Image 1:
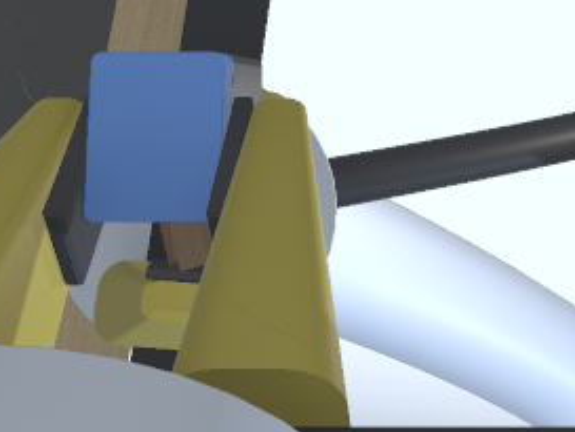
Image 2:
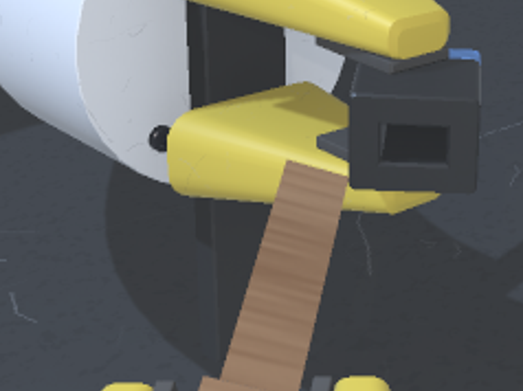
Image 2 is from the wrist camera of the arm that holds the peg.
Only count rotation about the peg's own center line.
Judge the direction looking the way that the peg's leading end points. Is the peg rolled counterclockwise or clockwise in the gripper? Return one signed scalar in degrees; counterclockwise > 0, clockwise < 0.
-22
